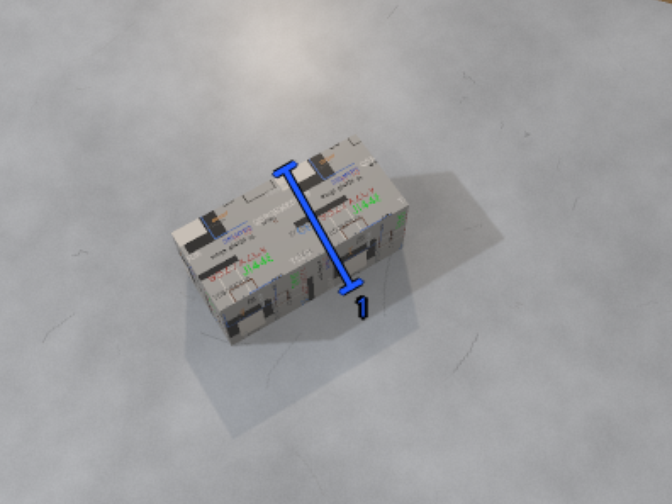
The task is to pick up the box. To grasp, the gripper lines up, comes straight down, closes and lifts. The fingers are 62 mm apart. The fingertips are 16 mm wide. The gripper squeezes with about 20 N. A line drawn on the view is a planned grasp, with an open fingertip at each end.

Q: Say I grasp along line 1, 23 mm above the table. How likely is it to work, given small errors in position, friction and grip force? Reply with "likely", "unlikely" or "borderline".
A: likely
